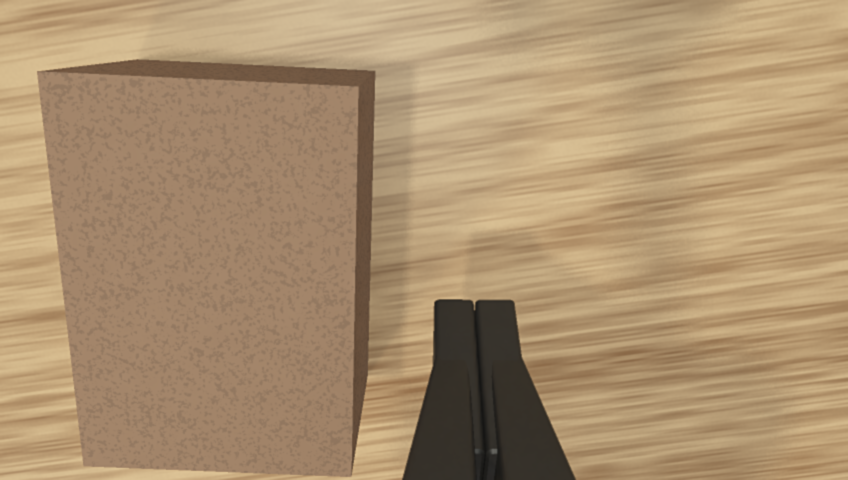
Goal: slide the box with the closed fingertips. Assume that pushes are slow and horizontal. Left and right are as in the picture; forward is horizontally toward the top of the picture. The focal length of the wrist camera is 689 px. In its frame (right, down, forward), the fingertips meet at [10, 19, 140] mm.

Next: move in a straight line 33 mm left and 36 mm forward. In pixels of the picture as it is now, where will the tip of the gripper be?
[299, 157]

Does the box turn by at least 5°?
Yes.
